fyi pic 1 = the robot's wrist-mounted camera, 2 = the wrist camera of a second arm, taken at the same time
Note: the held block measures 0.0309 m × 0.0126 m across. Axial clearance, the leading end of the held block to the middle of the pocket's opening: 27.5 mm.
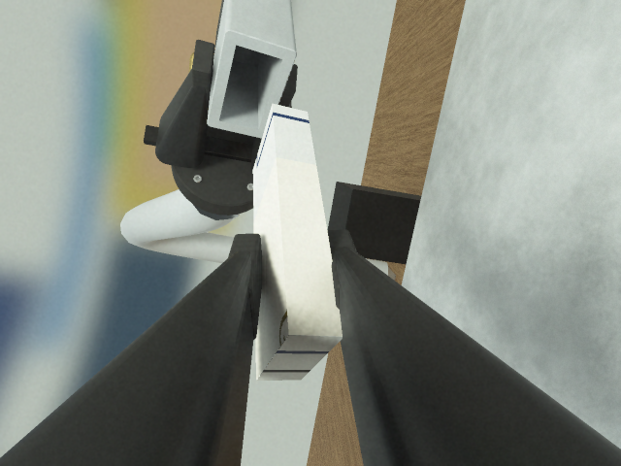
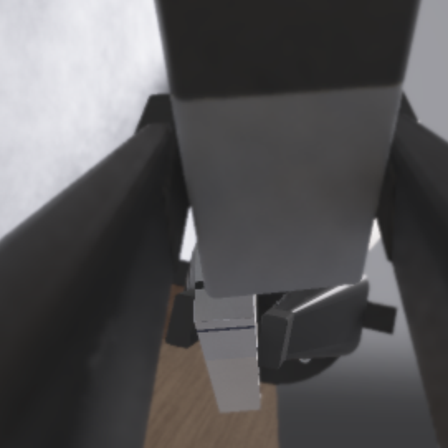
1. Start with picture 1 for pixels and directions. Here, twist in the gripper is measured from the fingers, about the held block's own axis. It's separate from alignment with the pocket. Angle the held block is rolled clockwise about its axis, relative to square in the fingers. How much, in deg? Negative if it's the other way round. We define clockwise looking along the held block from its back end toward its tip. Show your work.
Across its tip, its midline runs from [261, 139] to [294, 145]
Square in the fingers, that would run from [261, 143] to [295, 141]
So it's rolled about 18° clockwise
=> 18

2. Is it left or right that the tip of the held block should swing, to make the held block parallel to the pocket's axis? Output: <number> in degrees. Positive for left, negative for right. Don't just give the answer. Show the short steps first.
Tip at [278, 142]
50 mm back along its center line: [287, 253]
If it were straight, that would be at [284, 260]
The difference has a component of 2.8 px right
At about 3.39 px/mm, that's 2.8 / 3.39 = 0.8 mm
Its back end leans asin(0.8 / 50) = 1° that way, so its tip points left
=> -1

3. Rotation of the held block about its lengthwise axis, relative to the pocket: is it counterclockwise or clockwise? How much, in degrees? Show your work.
Across its tip, its midline runs from [261, 139] to [294, 145]
Matched to the pocket, that would run from [261, 138] to [294, 146]
So it's rolled about 2° counterclockwise
=> 2 degrees counterclockwise

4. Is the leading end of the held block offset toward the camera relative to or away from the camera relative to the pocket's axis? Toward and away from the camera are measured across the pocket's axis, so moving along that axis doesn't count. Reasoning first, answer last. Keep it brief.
Tip at [278, 142], pocket at [248, 92]
Gap along the axis ≈ 27.5 mm
Pushed straight in, it lands at [276, 95]
Its miss has a component of 2.5 px away from the camera
Scale that way ≈ 2.1 px/mm
Offset = 2.5 / 2.1 = 1.2 mm
=> Away

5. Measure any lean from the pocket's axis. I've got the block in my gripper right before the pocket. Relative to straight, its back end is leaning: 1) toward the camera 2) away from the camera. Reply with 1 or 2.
1

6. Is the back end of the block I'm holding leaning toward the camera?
Yes.
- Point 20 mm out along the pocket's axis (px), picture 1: [247, 125]
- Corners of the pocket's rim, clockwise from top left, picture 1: [236, 45], [282, 59], [258, 130], [219, 120]
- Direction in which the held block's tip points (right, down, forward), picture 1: [-0.10, -0.79, 0.60]
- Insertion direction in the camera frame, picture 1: [-0.08, -0.84, 0.54]
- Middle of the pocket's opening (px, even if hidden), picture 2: [273, 182]
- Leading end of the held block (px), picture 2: [223, 251]
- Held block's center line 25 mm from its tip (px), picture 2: [229, 293]
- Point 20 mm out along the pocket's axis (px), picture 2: [273, 236]
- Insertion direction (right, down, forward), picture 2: [0.02, -0.68, -0.73]
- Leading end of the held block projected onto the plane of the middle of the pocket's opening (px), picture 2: [214, 179]
